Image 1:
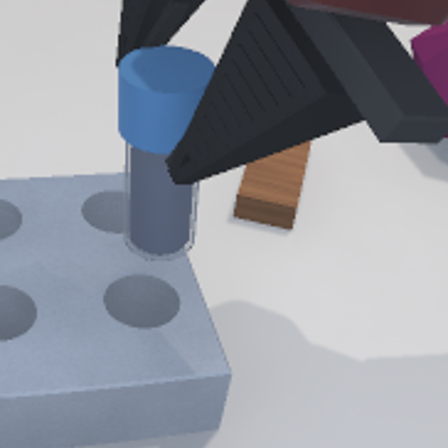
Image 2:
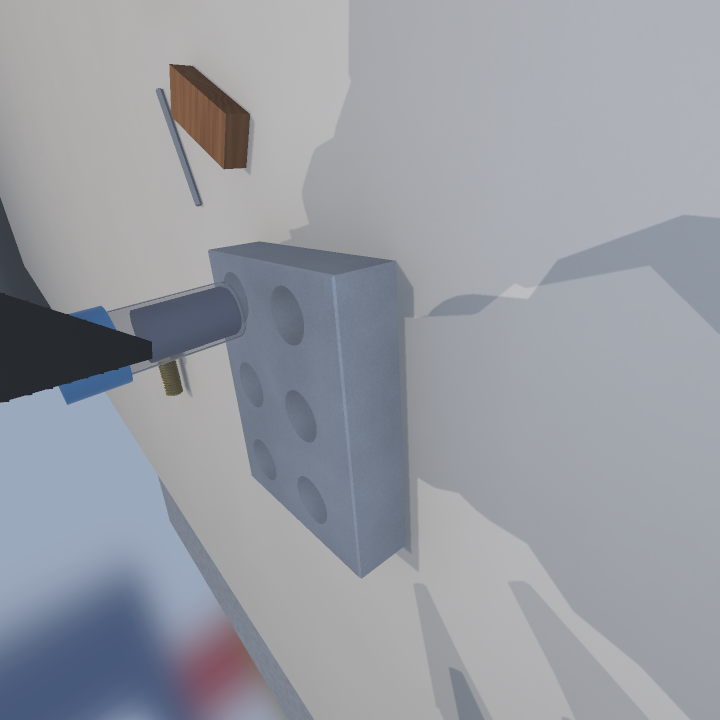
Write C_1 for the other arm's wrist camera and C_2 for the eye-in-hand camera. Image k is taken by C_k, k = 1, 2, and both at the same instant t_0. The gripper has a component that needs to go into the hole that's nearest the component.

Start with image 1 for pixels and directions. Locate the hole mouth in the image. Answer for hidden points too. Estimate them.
[142, 300]

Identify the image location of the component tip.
[159, 240]

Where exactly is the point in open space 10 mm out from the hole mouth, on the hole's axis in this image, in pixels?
[145, 269]

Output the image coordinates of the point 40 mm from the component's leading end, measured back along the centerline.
[166, 91]

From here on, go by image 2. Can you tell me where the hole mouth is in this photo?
[286, 316]

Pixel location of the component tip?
[233, 308]

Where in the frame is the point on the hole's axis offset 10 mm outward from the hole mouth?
[256, 324]

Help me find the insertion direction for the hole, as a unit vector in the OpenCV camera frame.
[0.76, -0.30, 0.57]

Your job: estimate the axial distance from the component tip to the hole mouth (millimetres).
13 mm

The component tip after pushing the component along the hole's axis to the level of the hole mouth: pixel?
[274, 298]

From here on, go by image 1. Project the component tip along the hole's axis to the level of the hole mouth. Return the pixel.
[154, 281]

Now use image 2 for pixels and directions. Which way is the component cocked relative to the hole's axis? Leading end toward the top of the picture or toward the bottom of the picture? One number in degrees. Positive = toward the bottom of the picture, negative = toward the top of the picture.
-3

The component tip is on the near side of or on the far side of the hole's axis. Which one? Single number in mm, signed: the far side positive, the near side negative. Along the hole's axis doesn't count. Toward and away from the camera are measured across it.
5

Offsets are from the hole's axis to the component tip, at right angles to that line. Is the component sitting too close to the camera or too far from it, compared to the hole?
Too far

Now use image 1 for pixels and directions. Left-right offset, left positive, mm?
-2 mm

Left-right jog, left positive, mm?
2 mm
